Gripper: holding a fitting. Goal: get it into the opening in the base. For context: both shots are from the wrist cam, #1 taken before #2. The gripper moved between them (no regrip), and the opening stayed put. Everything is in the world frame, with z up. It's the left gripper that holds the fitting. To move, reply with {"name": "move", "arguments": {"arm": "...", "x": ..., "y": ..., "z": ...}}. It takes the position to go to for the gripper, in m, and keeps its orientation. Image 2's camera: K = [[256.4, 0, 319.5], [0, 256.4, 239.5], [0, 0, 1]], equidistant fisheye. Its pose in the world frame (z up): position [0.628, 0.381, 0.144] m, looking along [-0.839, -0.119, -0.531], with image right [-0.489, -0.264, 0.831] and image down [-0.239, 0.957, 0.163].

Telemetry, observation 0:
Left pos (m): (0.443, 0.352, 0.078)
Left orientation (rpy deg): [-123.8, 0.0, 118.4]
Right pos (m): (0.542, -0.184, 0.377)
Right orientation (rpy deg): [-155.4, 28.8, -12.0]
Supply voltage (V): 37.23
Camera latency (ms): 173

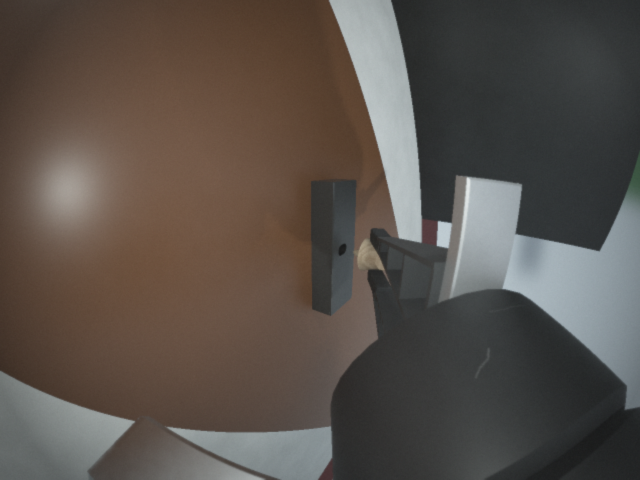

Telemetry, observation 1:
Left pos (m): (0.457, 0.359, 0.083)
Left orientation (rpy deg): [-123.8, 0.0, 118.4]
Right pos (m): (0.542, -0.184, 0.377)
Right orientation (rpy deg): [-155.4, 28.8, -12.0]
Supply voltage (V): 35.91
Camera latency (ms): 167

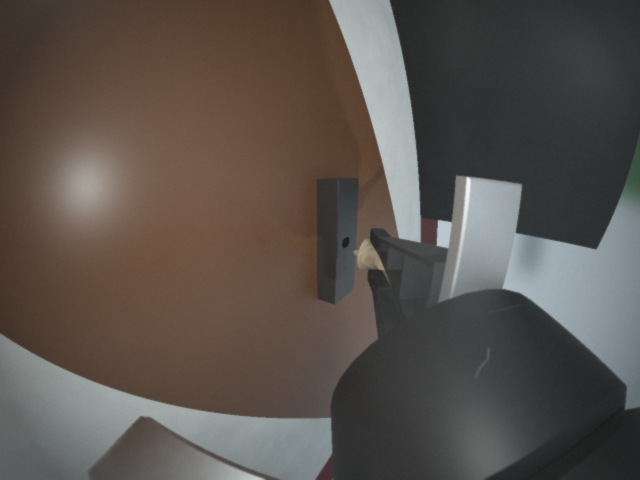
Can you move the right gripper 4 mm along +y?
{"name": "move", "arguments": {"arm": "right", "x": 0.542, "y": -0.180, "z": 0.377}}
